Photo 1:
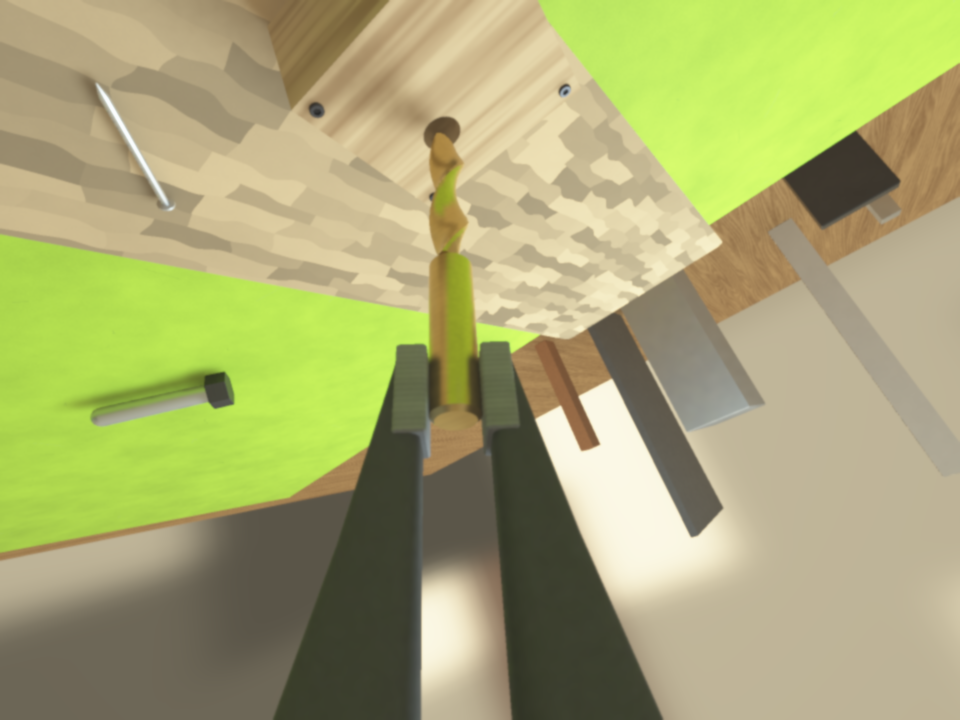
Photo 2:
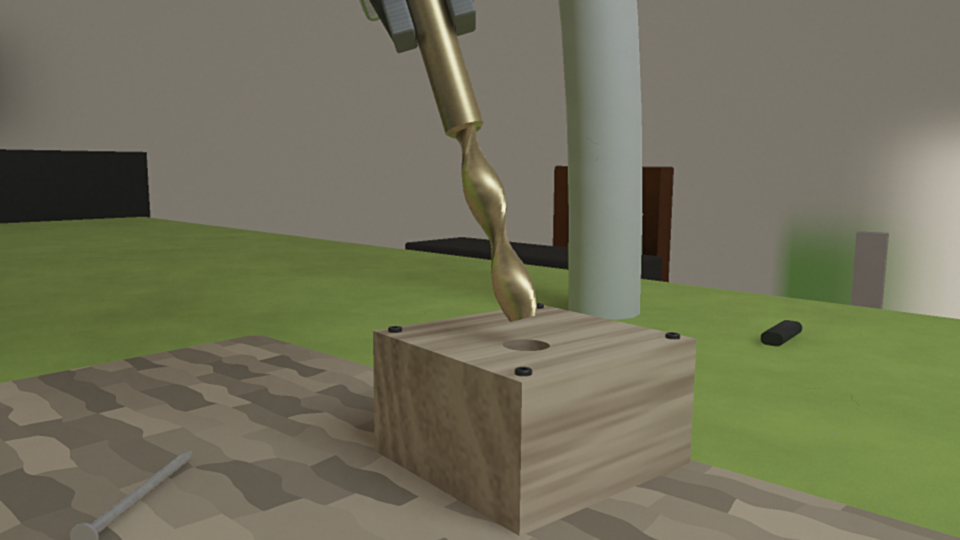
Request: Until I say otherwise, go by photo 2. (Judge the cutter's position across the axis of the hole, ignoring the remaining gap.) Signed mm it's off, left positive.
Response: 1 mm
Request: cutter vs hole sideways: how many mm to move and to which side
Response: 1 mm, right
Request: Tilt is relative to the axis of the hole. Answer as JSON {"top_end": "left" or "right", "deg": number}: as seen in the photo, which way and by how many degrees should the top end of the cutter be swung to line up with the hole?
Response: {"top_end": "right", "deg": 18.0}
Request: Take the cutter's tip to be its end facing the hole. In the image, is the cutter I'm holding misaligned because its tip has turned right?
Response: Yes
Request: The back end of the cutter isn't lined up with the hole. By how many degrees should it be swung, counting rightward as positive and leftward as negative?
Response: +18.0°
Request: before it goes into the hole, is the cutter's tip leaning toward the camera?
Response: yes
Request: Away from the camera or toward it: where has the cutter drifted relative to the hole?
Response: Away from it
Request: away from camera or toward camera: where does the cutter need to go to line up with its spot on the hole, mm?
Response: toward camera, 1 mm
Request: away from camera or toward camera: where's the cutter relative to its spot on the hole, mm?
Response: away from camera, 1 mm
